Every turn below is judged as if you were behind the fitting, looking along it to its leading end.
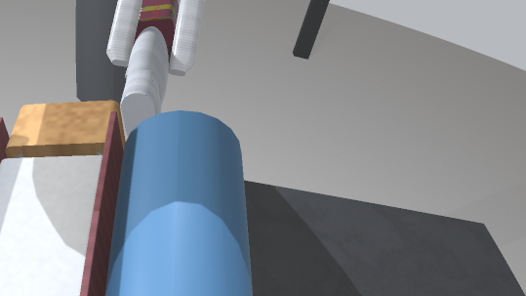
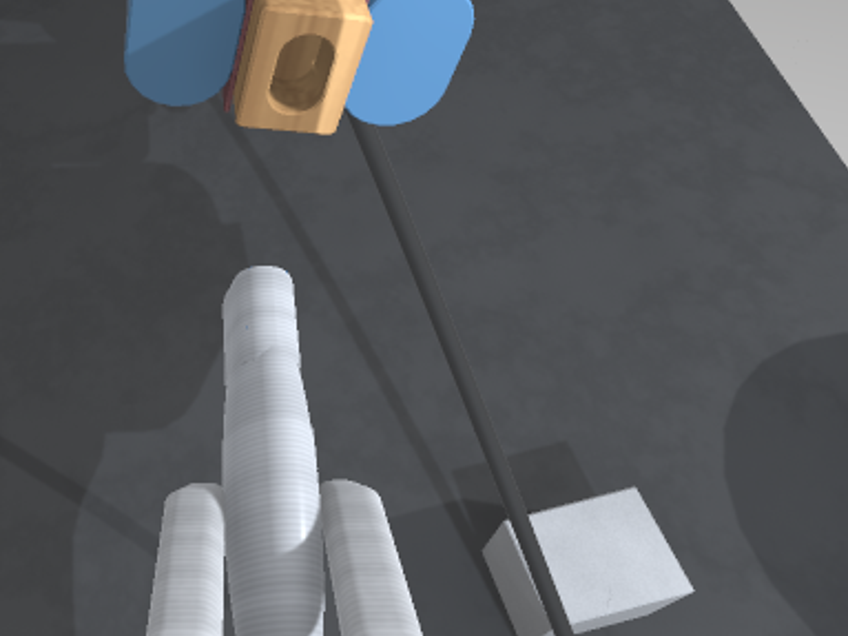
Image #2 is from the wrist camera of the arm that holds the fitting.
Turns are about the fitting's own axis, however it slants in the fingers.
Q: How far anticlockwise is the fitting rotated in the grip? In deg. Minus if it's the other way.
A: -17
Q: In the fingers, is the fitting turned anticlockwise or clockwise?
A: clockwise
